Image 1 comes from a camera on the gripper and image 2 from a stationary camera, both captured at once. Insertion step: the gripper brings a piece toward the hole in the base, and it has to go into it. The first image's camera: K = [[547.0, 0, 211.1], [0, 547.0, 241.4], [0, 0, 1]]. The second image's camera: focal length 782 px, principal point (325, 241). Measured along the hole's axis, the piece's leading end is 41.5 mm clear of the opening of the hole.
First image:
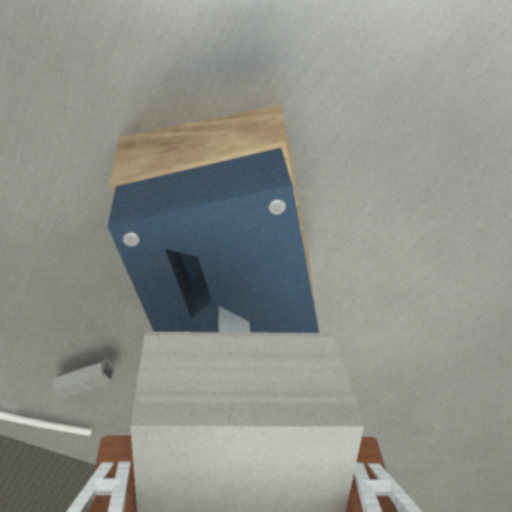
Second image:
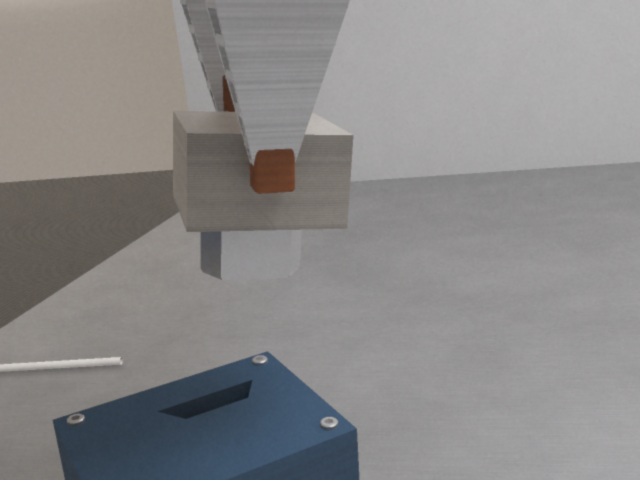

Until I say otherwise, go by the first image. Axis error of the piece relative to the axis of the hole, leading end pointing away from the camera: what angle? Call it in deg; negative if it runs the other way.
7

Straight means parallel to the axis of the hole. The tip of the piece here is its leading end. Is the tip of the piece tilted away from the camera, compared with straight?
Yes

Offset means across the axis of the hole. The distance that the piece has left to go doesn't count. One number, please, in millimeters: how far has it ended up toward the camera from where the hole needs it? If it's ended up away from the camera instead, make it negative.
+13.9 mm

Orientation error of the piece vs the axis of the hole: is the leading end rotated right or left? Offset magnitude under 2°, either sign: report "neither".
neither

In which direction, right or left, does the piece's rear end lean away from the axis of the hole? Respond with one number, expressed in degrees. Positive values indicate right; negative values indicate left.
-1

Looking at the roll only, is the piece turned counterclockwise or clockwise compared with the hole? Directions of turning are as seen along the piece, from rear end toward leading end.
clockwise

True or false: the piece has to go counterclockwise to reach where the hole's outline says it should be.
True.
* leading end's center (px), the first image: (232, 350)
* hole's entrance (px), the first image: (192, 282)
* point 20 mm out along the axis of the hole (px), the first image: (192, 328)
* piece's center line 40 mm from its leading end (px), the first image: (241, 500)
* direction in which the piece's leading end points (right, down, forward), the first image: [-0.01, -0.49, 0.87]
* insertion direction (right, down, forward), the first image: [-0.04, -0.60, 0.80]
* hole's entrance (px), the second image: (211, 401)
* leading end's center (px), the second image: (253, 274)
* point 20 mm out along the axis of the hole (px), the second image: (204, 340)
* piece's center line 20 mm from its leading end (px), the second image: (255, 202)
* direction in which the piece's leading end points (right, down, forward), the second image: [-0.06, 0.96, 0.29]
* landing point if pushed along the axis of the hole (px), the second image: (266, 408)
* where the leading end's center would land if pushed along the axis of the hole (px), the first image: (223, 246)
